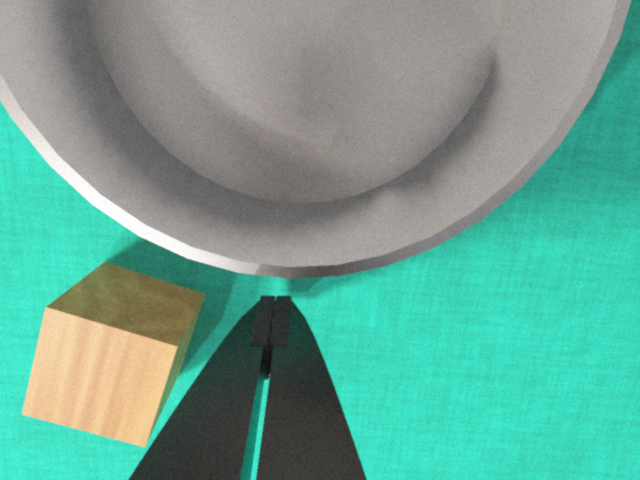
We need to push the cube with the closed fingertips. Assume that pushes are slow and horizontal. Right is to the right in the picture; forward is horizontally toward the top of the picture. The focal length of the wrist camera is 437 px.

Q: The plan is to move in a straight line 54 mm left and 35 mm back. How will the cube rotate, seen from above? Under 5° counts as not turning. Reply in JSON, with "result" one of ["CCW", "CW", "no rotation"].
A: {"result": "CW"}
